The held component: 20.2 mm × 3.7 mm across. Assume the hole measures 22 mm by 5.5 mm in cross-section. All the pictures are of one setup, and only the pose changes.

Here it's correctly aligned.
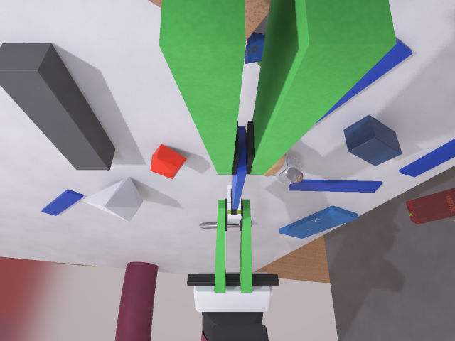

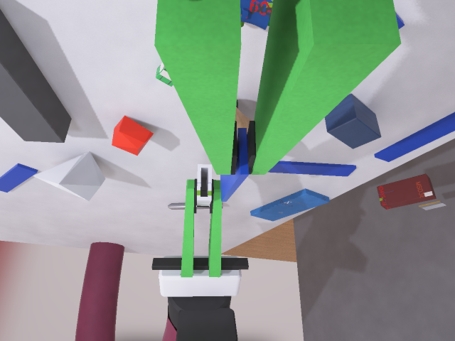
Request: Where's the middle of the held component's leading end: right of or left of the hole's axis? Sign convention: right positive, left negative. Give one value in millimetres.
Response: 13.7

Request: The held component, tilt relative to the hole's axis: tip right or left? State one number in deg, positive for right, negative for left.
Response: 0

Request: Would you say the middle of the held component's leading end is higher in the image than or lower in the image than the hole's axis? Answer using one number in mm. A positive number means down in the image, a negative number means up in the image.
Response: 4.8

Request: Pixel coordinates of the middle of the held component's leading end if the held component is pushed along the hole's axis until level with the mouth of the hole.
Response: (222, 188)

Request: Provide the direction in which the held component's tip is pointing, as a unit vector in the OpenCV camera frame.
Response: [-0.09, 0.20, 0.98]

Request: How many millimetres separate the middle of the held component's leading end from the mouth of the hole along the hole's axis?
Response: Hard to tell when looking along the axis: probably 0 to 23 mm. A side view would settle it.

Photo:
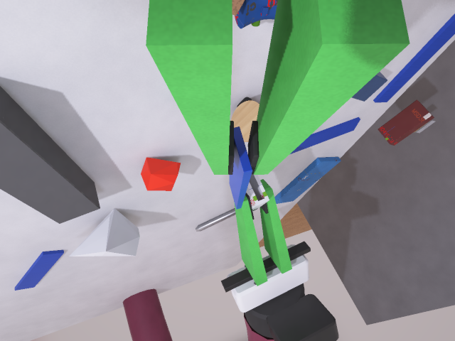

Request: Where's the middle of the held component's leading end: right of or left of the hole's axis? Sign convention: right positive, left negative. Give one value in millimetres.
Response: -15.3

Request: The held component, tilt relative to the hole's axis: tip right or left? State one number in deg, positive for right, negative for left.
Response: 6

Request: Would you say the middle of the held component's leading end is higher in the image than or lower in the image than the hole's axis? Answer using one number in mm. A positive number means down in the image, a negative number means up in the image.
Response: 7.4

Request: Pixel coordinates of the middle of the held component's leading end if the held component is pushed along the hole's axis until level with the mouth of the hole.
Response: (234, 195)

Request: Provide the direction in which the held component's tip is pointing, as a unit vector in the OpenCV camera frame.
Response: [0.01, 0.26, 0.96]

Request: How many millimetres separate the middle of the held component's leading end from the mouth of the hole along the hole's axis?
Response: Hard to tell from this far: probably 0 to 20 mm. A closer look would help.

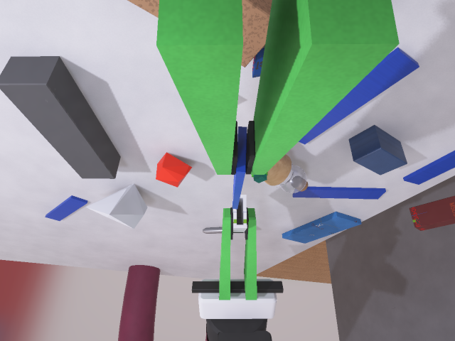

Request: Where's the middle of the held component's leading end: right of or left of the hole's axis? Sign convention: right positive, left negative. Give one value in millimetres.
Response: -4.4

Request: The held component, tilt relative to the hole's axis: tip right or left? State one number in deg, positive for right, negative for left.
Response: 0

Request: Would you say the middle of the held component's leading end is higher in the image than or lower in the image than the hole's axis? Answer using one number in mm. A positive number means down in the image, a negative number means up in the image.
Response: -7.4

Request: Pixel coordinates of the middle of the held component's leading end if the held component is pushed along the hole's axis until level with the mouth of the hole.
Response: (234, 202)

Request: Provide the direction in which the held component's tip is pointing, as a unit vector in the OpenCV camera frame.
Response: [0.01, 0.26, 0.96]

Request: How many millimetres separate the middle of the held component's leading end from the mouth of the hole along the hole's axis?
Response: Hard to tell when looking along the axis: probably 24 to 49 mm. A side view would settle it.

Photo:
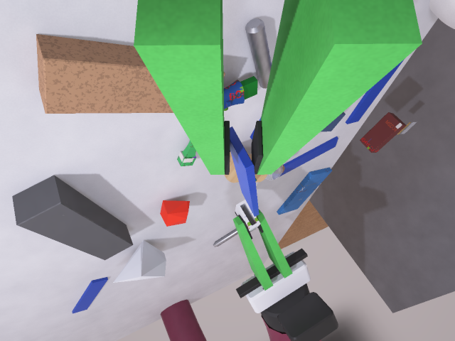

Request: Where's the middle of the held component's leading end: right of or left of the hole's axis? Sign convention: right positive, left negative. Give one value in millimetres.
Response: -3.7

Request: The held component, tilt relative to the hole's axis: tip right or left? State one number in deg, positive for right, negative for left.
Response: 7

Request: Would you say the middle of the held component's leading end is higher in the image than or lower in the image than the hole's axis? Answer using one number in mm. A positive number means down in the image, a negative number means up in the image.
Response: 2.1

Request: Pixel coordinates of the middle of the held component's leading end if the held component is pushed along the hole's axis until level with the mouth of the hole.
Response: (244, 216)

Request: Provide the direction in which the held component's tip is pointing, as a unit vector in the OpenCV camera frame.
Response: [0.13, 0.33, 0.93]

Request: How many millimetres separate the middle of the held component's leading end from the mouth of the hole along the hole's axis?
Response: Hard to tell when looking along the axis: probably 66 to 95 mm. A side view would settle it.

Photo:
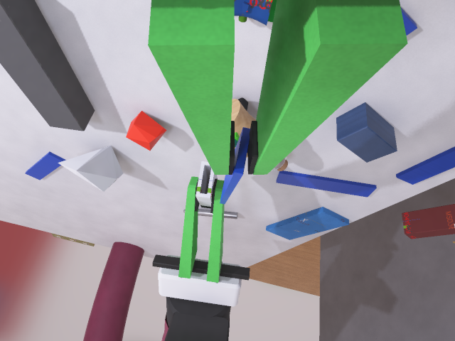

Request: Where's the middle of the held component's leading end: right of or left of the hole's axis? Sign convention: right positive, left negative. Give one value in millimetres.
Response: 14.2

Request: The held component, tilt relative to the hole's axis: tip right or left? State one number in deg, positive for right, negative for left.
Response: -5

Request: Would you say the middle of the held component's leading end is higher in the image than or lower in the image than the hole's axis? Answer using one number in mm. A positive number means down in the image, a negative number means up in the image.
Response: 8.9

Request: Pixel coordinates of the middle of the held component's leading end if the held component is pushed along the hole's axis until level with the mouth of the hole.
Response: (224, 190)

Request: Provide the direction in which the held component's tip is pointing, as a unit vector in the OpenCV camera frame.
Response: [-0.08, 0.22, 0.97]

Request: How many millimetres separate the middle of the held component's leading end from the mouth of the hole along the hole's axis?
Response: Hard to tell from this far: probably 0 to 21 mm. A closer look would help.

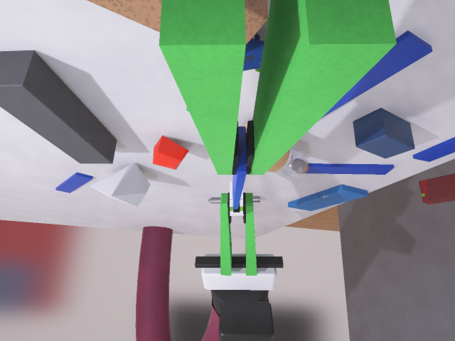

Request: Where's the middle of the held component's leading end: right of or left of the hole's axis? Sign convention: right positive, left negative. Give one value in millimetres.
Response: -0.4

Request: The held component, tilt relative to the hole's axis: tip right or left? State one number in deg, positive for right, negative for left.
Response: -3

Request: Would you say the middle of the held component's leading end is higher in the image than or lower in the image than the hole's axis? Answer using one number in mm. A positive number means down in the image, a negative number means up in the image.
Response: -1.8

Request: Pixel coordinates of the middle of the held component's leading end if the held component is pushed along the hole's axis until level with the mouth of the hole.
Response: (235, 196)

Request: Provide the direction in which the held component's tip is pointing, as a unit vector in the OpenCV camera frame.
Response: [0.01, 0.26, 0.96]

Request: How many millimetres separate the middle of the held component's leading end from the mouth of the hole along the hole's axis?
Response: Hard to tell when looking along the axis: probably 19 to 43 mm. A side view would settle it.

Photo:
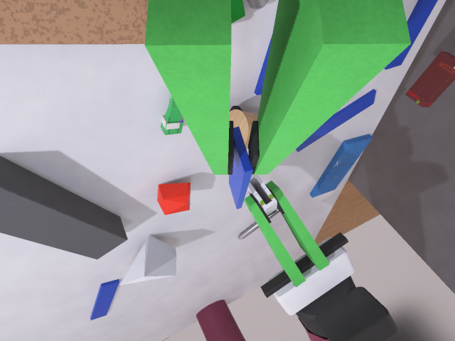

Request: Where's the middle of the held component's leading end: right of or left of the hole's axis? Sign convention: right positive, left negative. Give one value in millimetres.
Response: -18.2

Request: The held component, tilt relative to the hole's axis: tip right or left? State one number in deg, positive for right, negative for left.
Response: -9

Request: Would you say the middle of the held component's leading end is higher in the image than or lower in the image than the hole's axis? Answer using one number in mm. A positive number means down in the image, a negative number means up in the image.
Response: 4.1

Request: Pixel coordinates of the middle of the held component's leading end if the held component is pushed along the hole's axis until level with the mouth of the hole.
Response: (236, 196)

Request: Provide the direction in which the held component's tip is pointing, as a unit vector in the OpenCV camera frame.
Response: [0.01, 0.26, 0.96]

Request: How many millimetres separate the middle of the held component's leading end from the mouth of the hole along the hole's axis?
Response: Hard to tell when looking along the axis: probably 2 to 25 mm. A side view would settle it.
